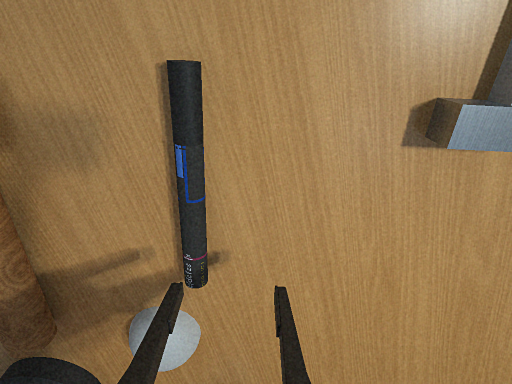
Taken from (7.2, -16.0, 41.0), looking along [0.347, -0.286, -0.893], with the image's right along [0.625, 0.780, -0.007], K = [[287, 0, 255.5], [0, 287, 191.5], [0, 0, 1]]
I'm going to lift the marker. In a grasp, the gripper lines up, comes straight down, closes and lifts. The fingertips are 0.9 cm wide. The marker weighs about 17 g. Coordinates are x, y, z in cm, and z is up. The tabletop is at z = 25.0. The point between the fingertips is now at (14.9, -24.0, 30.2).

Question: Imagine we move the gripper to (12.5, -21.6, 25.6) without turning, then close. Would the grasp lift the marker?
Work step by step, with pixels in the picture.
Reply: Open fingertips: (201, 188) and (278, 191)
Their height above the table: 0.6 cm
Way in: a finger hits the marker at (190, 190).
Answer: No

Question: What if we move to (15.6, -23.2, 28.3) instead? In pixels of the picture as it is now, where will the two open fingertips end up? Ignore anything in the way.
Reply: (210, 263) and (291, 266)

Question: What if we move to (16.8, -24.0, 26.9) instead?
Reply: (217, 266) and (289, 268)

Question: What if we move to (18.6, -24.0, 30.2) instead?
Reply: (231, 327) and (314, 330)

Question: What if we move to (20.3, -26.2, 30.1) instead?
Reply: (221, 357) and (298, 360)

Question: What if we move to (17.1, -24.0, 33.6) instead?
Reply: (202, 379) and (310, 382)

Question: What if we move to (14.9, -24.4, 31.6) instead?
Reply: (170, 315) and (268, 318)

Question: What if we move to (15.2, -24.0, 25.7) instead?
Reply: (203, 238) and (273, 241)
